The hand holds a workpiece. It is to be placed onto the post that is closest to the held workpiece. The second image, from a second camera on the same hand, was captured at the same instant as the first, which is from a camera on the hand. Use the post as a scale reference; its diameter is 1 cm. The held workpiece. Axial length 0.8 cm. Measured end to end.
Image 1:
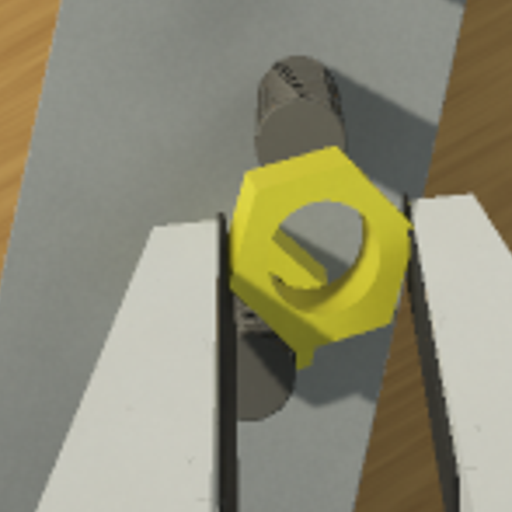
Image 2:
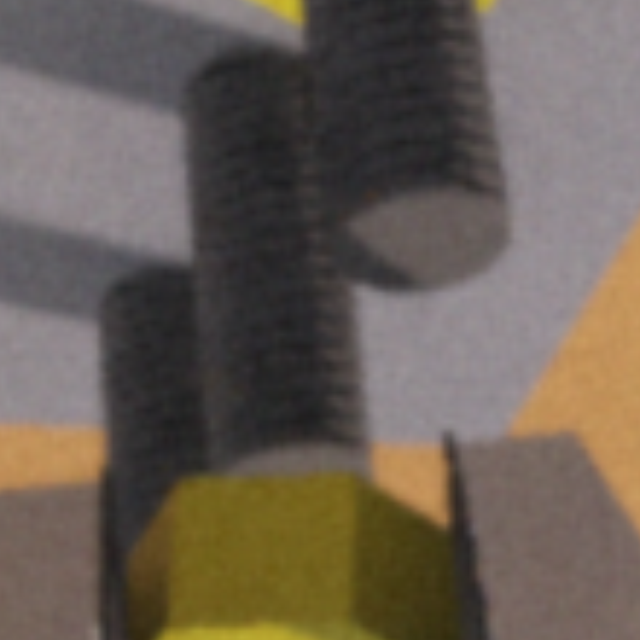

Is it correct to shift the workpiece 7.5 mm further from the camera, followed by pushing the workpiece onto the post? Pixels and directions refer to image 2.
No. Tilt the workpiece's back end 8.0° to the right, pivoting on its leading end. Then make that move, and guide it straight on.
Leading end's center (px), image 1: (309, 234)
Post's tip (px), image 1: (301, 144)
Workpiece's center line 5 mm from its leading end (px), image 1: (318, 248)
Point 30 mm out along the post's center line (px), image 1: (305, 220)
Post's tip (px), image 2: (293, 488)
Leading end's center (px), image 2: (297, 544)
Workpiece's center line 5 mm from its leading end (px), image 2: (292, 631)
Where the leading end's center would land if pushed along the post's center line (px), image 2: (286, 422)
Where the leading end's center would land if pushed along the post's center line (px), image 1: (308, 215)
